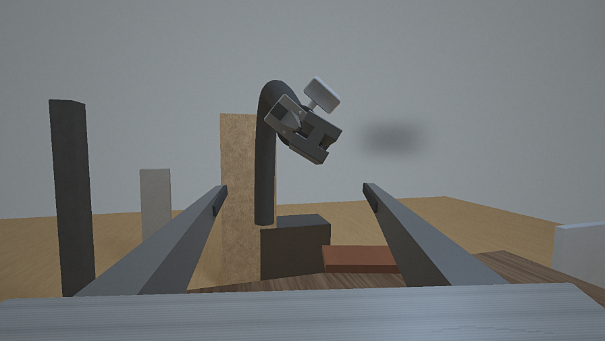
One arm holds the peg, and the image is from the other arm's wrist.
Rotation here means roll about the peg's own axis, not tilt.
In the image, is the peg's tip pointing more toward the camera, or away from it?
Toward
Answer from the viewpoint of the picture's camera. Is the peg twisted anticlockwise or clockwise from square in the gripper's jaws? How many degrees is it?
Anticlockwise, 7°
